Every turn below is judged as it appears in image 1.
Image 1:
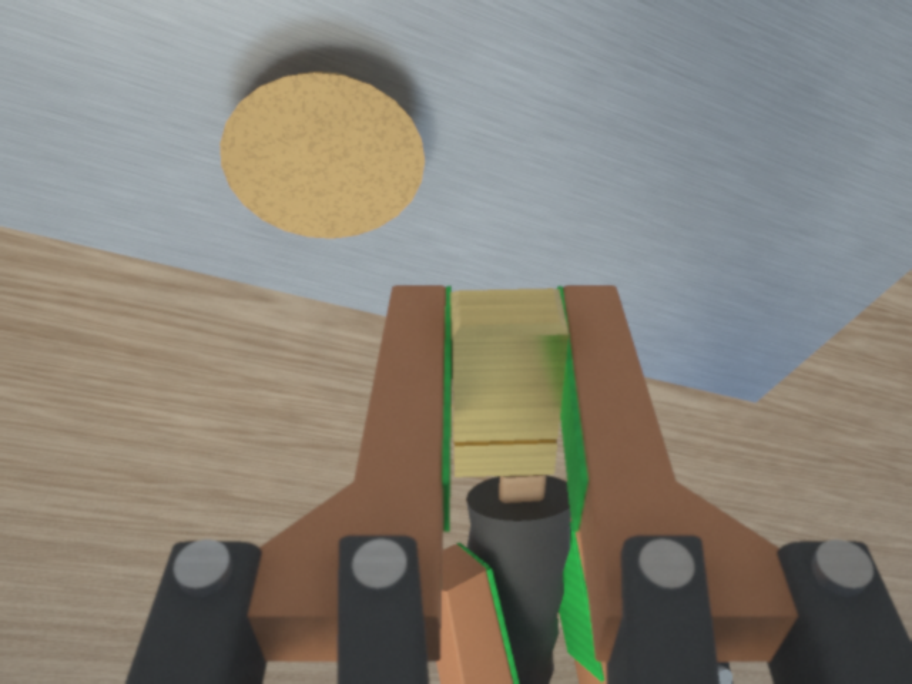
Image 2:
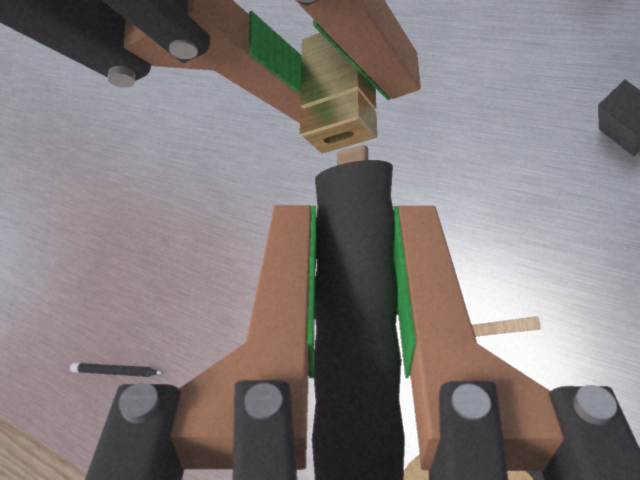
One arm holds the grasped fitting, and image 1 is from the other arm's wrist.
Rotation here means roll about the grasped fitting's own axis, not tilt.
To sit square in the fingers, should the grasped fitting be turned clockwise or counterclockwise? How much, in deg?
27° counterclockwise
